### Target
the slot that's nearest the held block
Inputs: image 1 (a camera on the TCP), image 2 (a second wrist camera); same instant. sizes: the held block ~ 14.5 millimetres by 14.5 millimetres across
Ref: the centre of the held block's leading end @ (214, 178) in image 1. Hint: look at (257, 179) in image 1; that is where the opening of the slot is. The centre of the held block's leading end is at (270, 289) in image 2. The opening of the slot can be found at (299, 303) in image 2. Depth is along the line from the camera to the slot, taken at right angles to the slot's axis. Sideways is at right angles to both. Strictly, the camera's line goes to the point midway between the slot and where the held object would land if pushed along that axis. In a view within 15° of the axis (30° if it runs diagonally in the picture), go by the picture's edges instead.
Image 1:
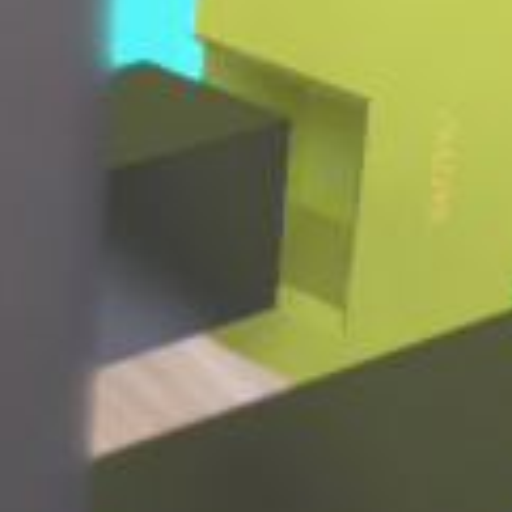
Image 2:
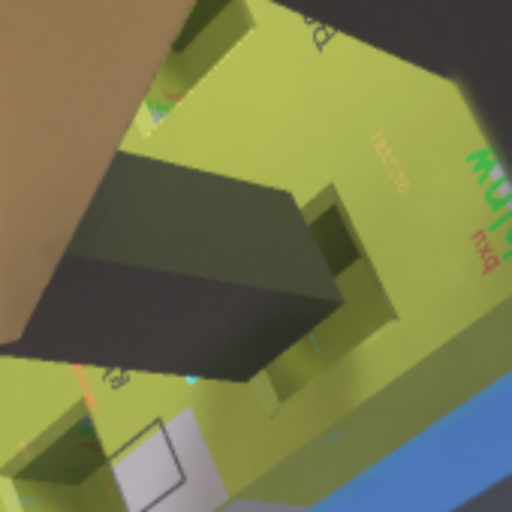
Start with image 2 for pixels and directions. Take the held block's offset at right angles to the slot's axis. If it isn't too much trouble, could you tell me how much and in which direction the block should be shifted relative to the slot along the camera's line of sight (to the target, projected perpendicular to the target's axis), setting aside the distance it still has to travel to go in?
0.8 mm toward the camera
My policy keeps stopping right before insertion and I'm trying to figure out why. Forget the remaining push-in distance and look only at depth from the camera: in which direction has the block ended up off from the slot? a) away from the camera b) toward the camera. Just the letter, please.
a
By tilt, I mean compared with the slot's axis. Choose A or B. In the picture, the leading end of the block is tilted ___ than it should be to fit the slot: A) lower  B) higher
B
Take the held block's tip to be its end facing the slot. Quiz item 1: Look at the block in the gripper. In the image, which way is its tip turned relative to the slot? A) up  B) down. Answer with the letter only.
A
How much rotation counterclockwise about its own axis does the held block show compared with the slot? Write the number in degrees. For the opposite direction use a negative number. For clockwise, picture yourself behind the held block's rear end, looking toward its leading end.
0
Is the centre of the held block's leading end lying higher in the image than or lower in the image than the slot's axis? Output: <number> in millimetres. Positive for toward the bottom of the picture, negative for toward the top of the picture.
-0.7
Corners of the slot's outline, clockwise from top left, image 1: (188, 50), (352, 112), (329, 315), (171, 240)
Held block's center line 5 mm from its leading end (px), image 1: (164, 193)
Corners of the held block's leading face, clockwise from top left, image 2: (204, 278), (292, 199), (342, 302), (250, 377)
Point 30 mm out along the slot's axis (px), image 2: (119, 259)
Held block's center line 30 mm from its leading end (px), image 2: (82, 256)
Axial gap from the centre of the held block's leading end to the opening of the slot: 4.7 mm
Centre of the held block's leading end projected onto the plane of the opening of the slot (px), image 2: (295, 296)
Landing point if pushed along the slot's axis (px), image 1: (258, 166)
